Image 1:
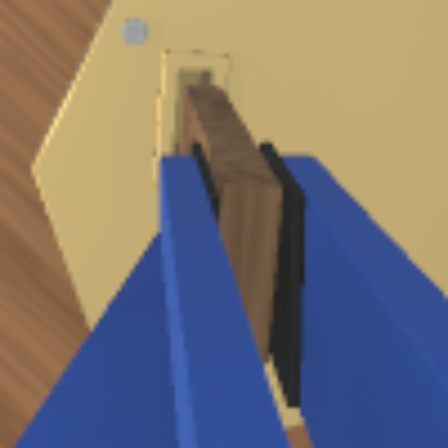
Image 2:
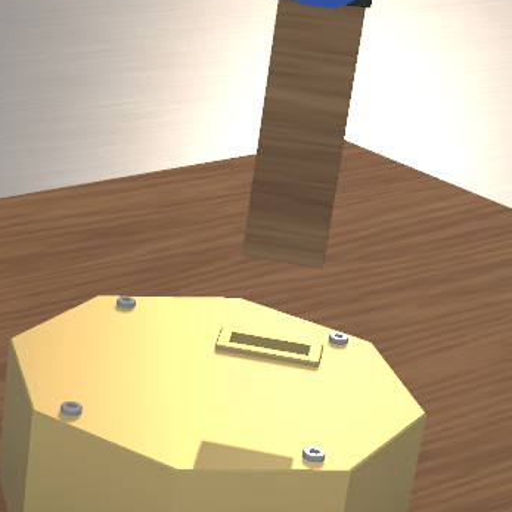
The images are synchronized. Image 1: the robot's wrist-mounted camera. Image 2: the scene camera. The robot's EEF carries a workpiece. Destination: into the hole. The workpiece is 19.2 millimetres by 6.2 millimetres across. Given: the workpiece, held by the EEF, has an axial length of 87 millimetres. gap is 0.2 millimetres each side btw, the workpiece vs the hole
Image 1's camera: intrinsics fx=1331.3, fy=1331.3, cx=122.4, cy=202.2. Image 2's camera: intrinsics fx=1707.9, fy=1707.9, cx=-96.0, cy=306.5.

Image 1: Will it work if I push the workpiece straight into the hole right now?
Yes. It's lined up and straight, so guide it straight in.
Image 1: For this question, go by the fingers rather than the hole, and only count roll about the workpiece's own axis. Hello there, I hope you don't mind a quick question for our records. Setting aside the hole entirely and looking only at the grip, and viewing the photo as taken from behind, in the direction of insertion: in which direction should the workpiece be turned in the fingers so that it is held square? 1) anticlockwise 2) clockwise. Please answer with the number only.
1
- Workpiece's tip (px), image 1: [198, 141]
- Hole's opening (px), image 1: [191, 121]
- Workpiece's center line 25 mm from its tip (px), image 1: [208, 168]
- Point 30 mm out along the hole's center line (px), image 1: [201, 148]
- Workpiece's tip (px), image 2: [283, 257]
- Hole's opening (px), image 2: [269, 343]
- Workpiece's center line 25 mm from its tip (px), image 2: [298, 160]
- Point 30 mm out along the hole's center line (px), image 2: [287, 230]
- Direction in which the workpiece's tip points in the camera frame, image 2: [-0.05, 0.91, 0.41]
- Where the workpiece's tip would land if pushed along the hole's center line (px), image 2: [270, 343]
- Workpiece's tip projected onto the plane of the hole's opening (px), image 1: [191, 121]
